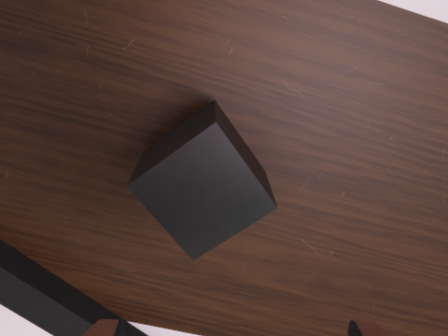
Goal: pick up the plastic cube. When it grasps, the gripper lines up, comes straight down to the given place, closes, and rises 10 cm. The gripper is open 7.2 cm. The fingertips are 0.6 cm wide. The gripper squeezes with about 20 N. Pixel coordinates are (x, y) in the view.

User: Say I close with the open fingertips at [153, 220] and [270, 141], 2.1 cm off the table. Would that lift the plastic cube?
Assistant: Yes.
